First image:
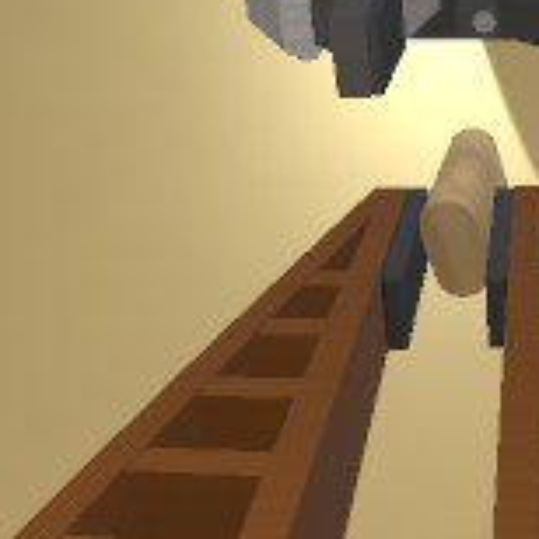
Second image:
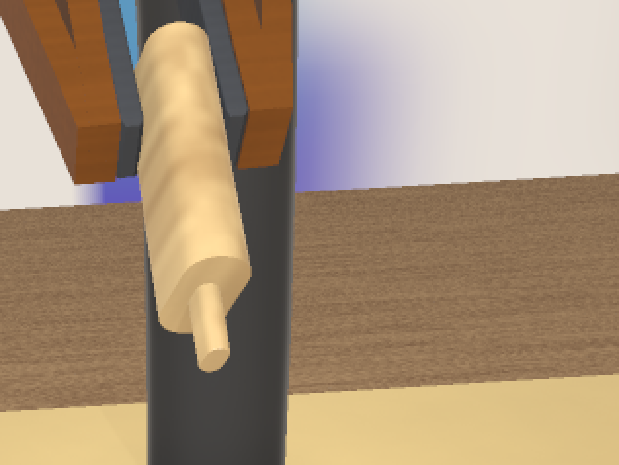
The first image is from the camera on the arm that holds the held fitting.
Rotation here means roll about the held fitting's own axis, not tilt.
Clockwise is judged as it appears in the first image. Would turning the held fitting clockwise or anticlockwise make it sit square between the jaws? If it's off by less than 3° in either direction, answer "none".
clockwise

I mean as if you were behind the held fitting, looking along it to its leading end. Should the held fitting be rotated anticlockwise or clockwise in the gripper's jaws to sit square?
clockwise

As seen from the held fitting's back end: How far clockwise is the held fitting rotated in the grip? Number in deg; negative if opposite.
-15
